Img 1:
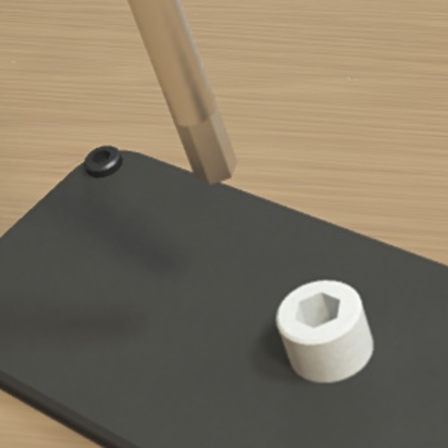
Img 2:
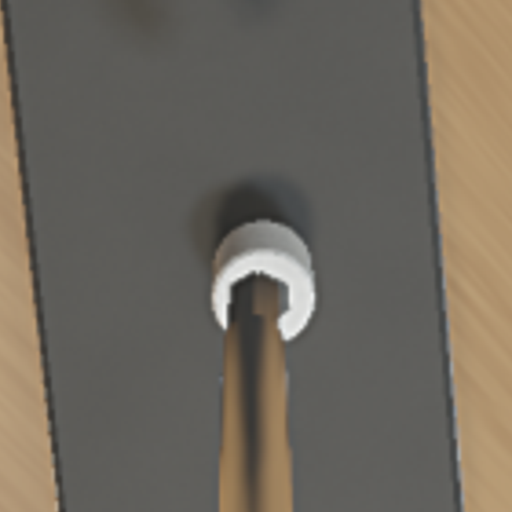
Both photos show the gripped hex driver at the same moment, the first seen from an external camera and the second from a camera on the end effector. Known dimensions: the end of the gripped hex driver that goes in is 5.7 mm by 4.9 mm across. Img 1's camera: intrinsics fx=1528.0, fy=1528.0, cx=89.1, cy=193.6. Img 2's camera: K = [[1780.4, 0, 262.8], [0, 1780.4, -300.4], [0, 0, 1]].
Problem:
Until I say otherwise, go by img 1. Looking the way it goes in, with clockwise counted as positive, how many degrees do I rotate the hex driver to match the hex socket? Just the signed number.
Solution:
-5

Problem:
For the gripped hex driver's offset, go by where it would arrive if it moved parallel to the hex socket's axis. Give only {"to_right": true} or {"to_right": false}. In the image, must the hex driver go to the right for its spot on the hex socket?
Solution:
{"to_right": true}

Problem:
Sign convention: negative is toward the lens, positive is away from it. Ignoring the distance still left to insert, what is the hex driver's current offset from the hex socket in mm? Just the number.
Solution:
7.7

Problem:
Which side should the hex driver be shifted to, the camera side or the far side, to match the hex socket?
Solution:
The camera side, 7.7 mm.

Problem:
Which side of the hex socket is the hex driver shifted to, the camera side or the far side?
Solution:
The far side, 7.7 mm.
